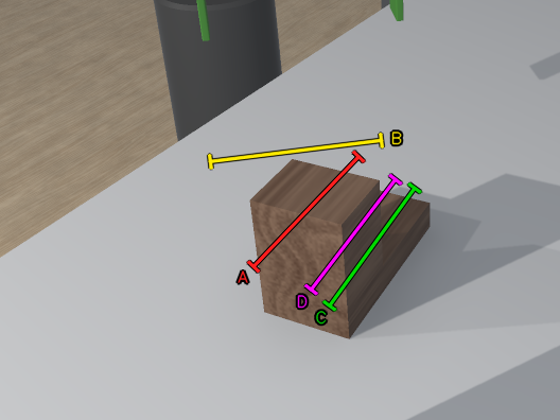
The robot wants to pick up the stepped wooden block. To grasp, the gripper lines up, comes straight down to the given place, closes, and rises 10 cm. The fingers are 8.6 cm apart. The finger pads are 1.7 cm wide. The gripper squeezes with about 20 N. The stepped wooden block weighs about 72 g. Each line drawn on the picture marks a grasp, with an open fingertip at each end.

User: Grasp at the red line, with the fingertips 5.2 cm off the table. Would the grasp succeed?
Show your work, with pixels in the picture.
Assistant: Open fingertips: (253, 266) and (358, 156)
Way in: clear.
The fingers overlap it by 0.9 cm from their tips.
Width at the pads: 3.3 cm
Once gripped, the pads press on it head-on.
Weight: about 72 g
Center of mass: (334, 243), 1.3 cm horizontally from the middle of where it's gripped
The pads can hold that.
Answer: Yes
